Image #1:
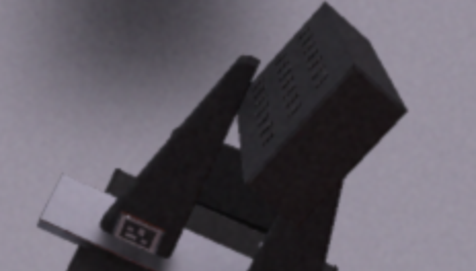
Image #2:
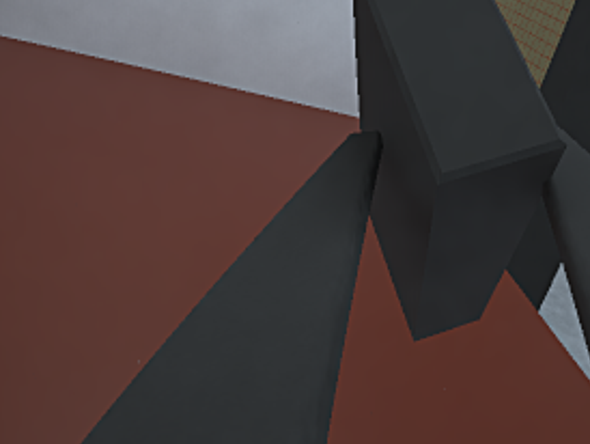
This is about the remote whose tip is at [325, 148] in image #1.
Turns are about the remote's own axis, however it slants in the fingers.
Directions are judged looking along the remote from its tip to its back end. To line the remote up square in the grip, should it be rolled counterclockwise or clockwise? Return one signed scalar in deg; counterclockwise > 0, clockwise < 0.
18
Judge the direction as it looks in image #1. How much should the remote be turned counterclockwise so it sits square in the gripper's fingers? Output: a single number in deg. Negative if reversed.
18
